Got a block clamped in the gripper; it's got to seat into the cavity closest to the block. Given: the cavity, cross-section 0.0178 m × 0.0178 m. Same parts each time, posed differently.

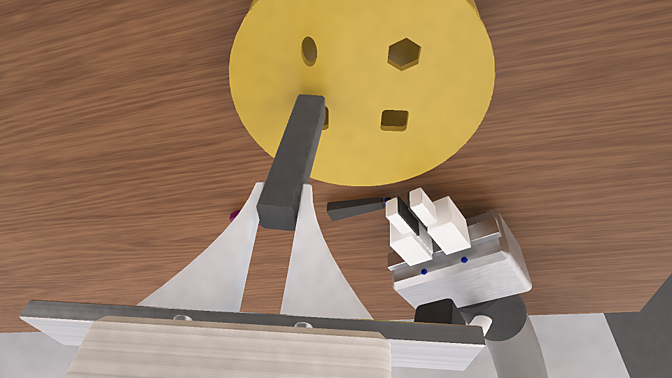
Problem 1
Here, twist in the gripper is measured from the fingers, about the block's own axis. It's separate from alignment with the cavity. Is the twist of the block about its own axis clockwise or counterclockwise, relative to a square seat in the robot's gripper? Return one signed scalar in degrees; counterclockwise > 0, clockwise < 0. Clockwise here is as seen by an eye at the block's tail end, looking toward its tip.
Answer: -0.1

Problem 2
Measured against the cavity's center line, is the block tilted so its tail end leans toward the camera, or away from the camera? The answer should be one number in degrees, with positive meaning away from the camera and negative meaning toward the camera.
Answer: -2.4
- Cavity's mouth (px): [313, 117]

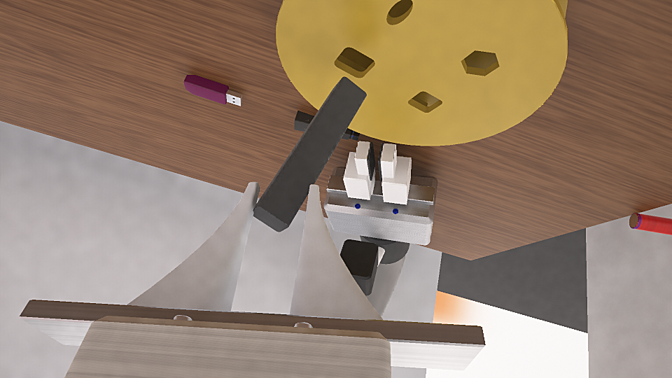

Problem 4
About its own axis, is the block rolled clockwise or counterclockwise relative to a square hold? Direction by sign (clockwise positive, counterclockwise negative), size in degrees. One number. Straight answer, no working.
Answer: 29.5

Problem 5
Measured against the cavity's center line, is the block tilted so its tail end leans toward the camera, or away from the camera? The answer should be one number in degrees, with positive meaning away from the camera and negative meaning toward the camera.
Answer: -5.4
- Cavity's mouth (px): [354, 63]
